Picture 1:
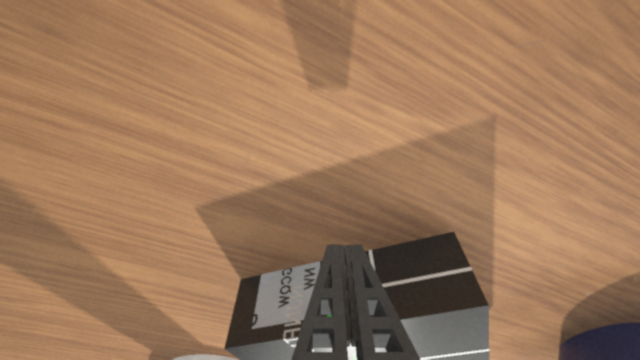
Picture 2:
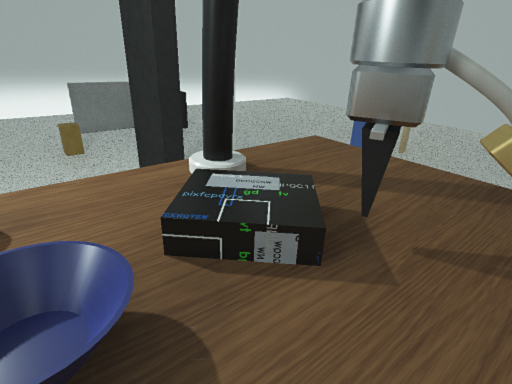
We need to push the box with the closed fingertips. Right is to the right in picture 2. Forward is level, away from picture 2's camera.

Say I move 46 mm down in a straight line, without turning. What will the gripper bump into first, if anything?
The table
